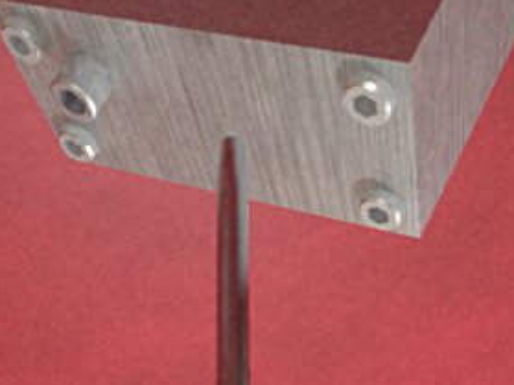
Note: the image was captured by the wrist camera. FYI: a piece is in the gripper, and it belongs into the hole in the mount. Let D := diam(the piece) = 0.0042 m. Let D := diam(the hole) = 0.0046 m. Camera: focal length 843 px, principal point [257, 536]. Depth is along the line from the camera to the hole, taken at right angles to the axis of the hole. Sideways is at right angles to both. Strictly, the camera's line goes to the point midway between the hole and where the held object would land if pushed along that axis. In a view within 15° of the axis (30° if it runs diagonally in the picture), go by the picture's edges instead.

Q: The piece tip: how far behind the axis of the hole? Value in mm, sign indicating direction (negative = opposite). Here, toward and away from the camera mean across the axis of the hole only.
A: -20.2
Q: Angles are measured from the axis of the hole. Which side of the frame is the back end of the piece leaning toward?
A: Right
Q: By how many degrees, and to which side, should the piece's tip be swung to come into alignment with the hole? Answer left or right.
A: 22 degrees, right
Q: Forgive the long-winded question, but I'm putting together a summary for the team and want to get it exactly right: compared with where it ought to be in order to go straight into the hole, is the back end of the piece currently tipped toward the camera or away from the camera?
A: Toward
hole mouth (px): [71, 102]
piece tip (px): [232, 137]
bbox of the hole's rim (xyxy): [58, 89, 85, 115]
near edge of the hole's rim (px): [75, 94]
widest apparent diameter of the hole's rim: 34 px
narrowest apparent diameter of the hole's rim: 16 px
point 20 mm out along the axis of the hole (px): [5, 205]
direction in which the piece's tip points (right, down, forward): [-0.01, -0.95, 0.30]
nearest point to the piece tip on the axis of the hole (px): [66, 111]
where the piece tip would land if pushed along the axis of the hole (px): [237, 128]
